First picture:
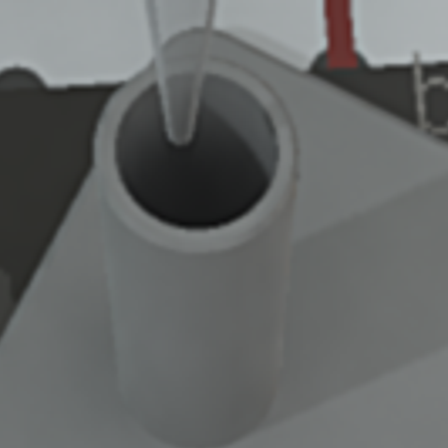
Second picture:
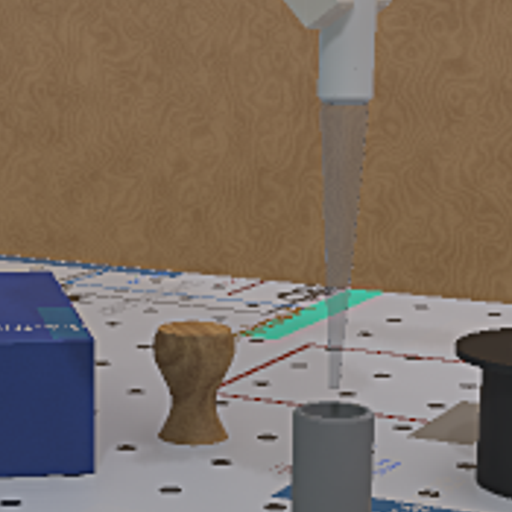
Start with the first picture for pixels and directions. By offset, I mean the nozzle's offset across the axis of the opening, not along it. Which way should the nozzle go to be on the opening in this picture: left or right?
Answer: right
